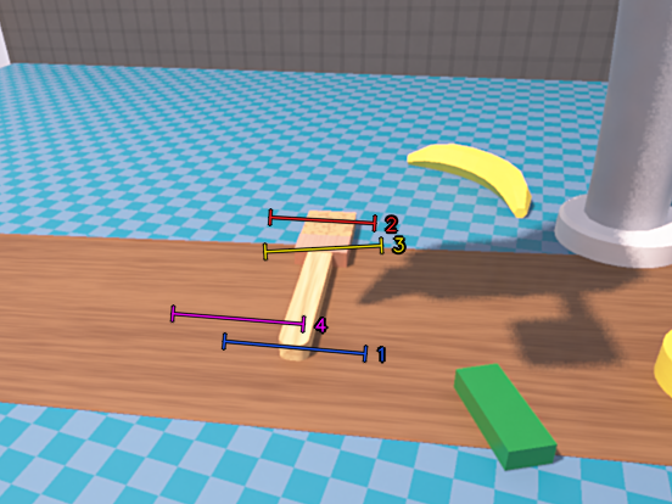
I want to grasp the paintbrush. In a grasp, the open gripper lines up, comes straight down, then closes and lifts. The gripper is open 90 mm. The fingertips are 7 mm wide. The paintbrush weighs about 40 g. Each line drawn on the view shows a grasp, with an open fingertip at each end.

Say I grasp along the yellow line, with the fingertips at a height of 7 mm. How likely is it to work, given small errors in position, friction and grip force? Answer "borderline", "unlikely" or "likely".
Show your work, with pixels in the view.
Open fingertips: (265, 251) and (381, 245)
Way in: clear.
The fingers overlap it by 6 mm from their tips.
Width at the pads: 41 mm
Once gripped, the pads press on it about 15° from head-on.
Weight: about 40 g
Center of mass: (319, 262), 19 mm horizontally from the middle of where it's gripped
The pads can hold that.
Answer: likely
